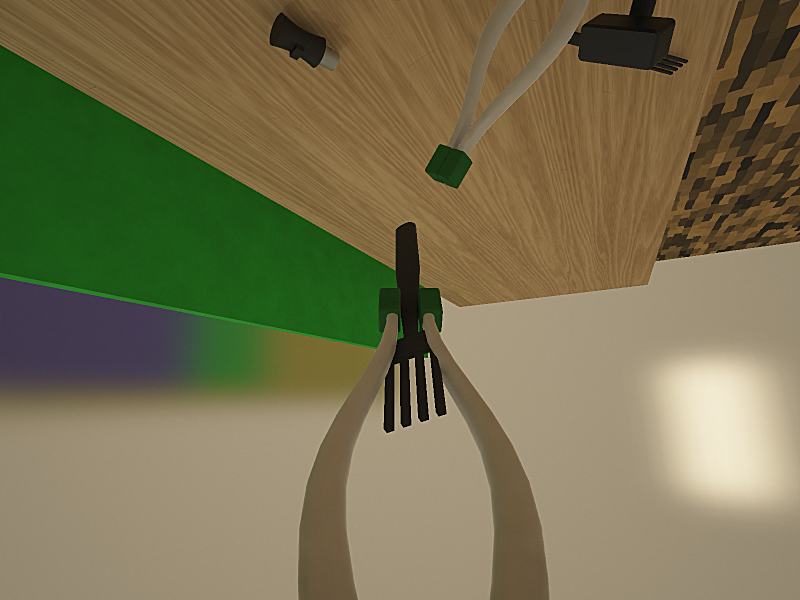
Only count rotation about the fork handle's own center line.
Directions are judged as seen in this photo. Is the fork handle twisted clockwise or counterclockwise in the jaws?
Counterclockwise

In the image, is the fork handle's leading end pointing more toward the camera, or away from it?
Away

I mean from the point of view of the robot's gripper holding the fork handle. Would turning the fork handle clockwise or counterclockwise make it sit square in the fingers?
Clockwise

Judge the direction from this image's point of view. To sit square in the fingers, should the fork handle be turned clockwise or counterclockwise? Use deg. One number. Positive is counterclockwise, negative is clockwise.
-26
